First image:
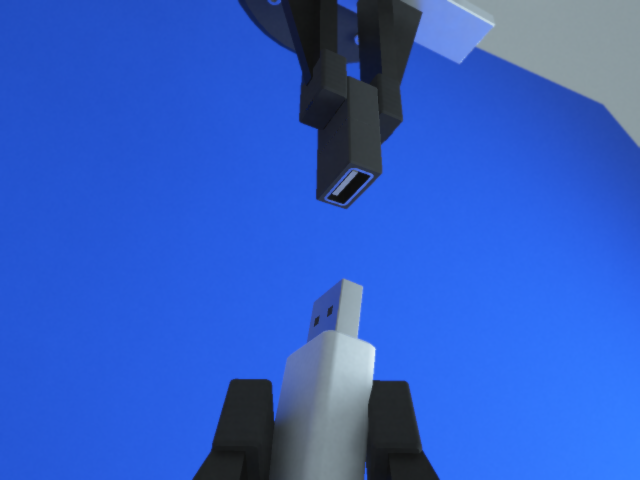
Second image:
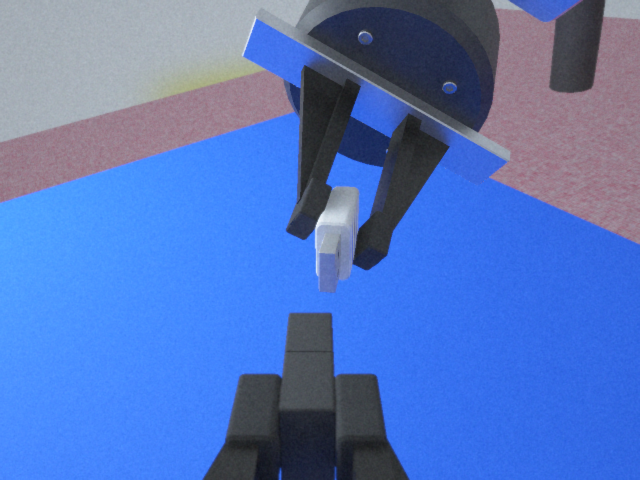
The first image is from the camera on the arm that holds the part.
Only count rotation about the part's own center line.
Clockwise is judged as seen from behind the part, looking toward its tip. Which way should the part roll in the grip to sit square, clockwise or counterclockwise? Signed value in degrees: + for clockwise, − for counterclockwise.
-29
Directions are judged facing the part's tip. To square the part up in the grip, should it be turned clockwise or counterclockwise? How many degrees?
Clockwise, 29°
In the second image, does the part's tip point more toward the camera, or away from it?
Toward
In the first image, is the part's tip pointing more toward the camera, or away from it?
Away
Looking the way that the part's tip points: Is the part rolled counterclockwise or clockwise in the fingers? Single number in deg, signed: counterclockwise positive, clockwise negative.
-29
